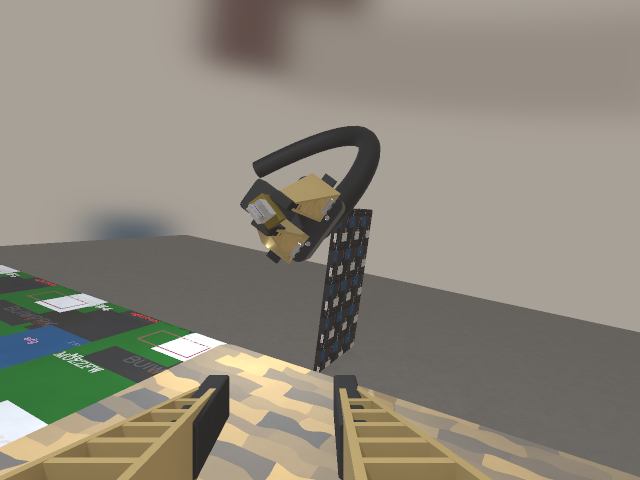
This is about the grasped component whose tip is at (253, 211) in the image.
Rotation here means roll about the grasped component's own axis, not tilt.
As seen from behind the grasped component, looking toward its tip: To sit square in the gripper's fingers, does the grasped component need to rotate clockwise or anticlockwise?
Clockwise
